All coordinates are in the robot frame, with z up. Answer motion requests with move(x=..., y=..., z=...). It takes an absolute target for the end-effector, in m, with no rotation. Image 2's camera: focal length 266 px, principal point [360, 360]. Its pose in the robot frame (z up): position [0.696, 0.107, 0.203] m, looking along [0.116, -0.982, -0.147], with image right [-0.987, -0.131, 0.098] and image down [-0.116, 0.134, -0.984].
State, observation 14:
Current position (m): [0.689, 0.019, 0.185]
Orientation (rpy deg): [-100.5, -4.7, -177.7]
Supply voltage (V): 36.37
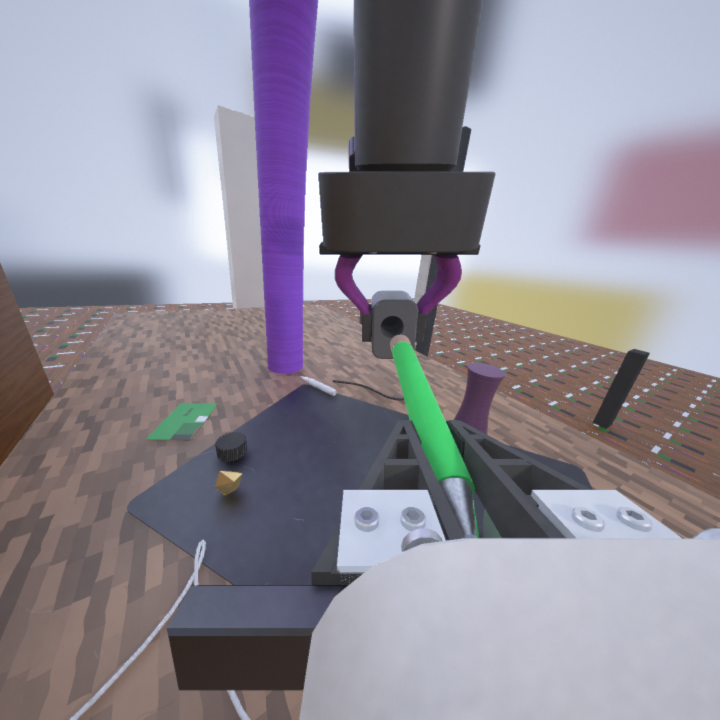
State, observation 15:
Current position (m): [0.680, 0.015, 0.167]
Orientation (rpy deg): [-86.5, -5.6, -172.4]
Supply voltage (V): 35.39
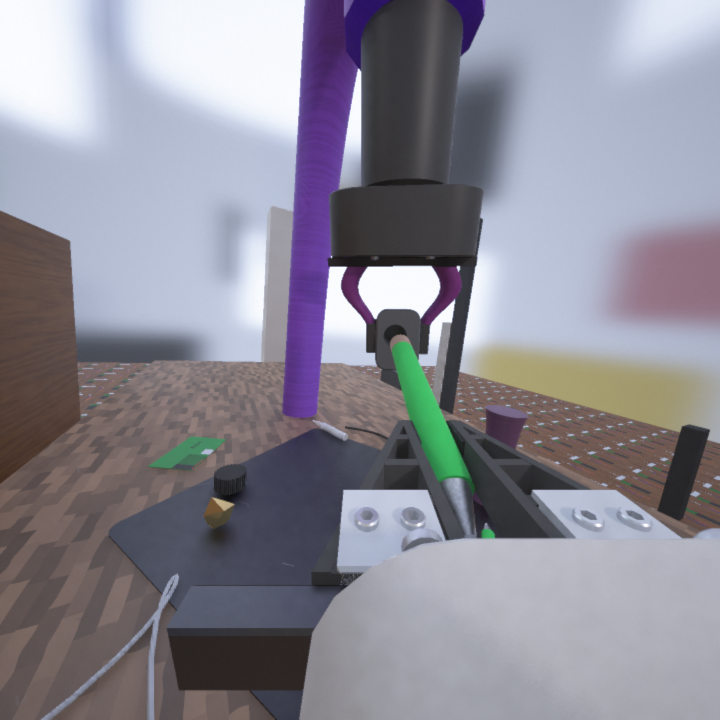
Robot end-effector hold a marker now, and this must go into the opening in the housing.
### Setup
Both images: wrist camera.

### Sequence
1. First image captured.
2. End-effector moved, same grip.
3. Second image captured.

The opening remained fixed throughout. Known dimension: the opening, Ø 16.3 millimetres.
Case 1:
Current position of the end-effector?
[0.680, 0.015, 0.167]
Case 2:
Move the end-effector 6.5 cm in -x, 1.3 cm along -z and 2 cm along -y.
move(x=0.615, y=-0.005, z=0.154)
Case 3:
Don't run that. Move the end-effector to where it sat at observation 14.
move(x=0.689, y=0.019, z=0.185)
